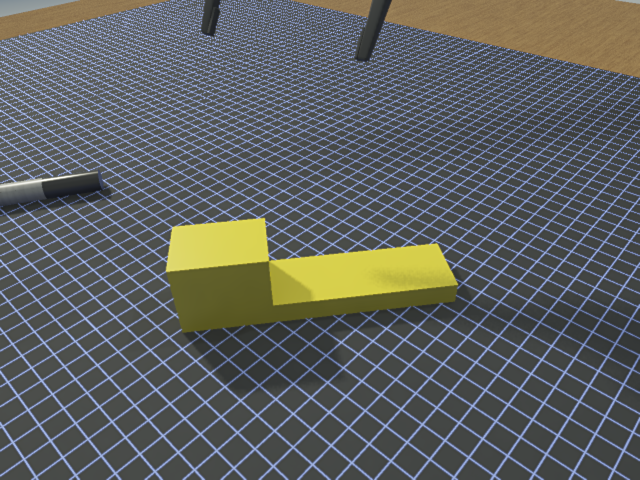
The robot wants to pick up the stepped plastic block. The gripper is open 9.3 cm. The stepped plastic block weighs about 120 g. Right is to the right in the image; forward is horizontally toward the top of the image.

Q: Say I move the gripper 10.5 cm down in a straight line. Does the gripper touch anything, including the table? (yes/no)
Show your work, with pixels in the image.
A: Path of the gripper's tip: [278, 46] to [289, 206]
Height above the table: 12.4 cm to 1.9 cm
Nothing is in the way.
Answer: no
